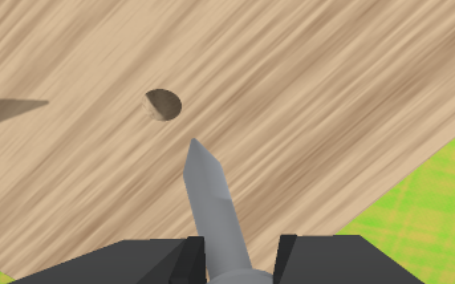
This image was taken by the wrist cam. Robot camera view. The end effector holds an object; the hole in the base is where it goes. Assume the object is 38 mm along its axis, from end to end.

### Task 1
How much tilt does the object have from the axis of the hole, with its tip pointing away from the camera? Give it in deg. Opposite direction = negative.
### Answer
8
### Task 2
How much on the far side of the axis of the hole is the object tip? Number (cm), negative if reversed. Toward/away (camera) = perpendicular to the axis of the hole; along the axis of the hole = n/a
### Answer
-0.7
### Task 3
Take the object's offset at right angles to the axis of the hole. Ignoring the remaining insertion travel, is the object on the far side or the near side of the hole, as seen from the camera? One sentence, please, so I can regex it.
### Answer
It is on the near side.
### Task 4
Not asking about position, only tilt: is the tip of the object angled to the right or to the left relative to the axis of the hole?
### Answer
left
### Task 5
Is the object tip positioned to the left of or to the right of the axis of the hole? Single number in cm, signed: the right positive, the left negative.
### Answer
0.5
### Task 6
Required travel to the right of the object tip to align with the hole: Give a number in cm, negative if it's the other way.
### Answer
-0.5
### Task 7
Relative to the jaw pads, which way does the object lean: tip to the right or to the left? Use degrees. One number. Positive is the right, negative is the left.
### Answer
-13
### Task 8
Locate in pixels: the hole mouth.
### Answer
[161, 105]
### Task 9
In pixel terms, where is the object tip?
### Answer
[193, 140]
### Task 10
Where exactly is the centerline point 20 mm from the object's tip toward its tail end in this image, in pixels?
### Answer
[217, 224]
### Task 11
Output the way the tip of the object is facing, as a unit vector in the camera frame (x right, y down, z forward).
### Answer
[-0.26, -0.60, 0.76]
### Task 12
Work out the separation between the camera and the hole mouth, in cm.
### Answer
20.9 cm
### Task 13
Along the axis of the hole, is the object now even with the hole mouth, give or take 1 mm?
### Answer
no
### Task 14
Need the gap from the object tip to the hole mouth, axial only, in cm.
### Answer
1.6
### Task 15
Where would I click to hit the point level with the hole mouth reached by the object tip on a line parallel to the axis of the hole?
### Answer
[201, 72]
